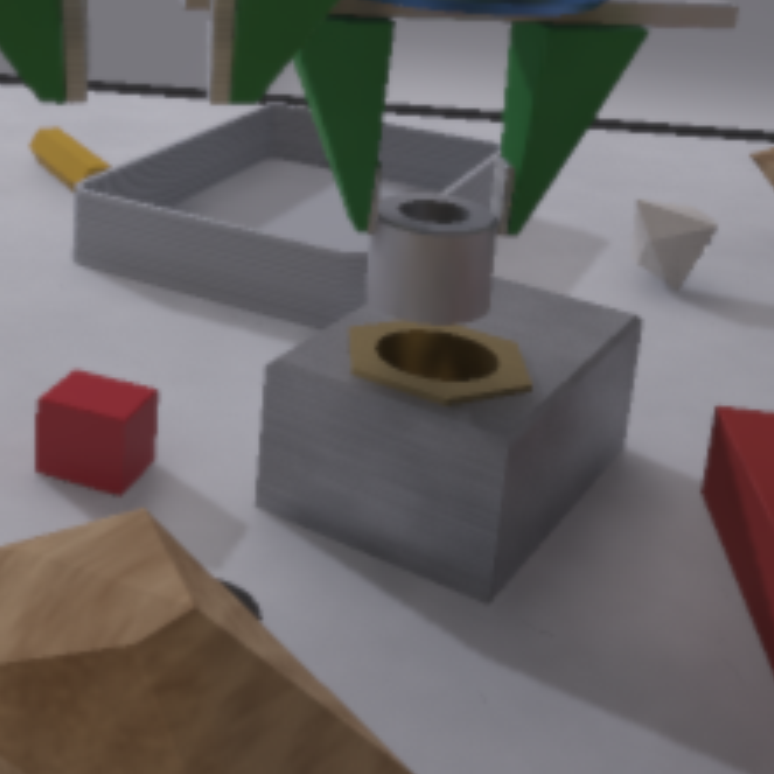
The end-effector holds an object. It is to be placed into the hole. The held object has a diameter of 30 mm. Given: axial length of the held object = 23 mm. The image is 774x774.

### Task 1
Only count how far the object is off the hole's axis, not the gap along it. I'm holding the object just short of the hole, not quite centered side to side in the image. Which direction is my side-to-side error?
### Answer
Leftward.
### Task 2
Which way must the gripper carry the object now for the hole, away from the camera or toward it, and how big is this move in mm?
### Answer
Away from the camera, 5.7 mm.
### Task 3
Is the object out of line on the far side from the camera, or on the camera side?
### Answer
On the camera side, 5.7 mm.
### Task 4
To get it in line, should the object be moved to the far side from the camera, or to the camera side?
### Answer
To the far side from the camera, 5.7 mm.
